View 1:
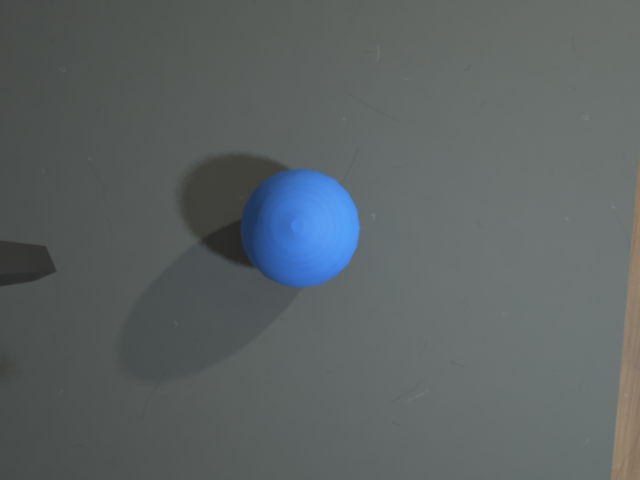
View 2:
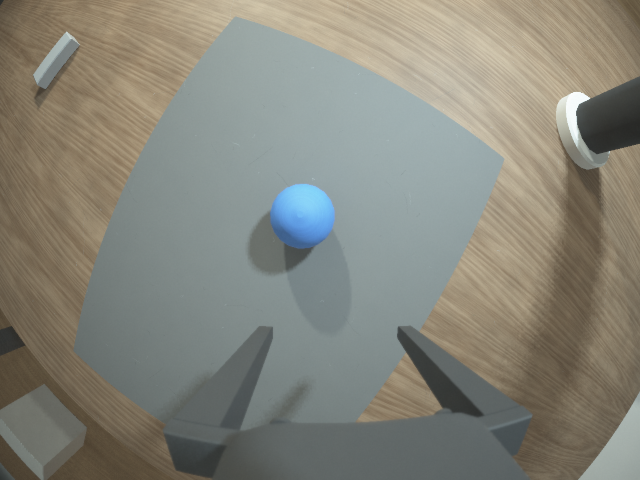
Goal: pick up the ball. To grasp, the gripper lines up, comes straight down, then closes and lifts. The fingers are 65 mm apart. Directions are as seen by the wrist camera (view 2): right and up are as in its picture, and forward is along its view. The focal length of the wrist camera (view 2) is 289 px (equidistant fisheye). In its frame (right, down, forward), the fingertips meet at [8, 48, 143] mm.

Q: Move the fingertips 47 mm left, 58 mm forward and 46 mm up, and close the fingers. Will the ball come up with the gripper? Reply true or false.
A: false
